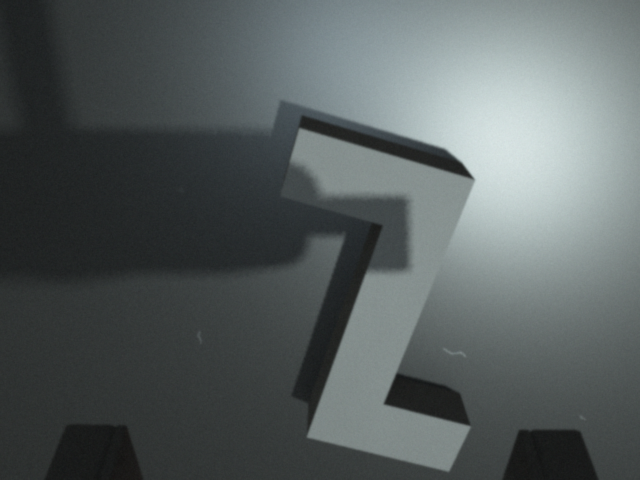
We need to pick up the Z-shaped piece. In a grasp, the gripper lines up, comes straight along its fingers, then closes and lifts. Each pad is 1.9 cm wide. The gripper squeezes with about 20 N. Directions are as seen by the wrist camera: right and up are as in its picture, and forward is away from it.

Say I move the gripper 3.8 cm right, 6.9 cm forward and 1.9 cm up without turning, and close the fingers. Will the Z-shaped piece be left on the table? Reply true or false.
true

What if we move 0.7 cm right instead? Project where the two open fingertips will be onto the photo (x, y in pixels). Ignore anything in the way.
[171, 452] and [543, 457]
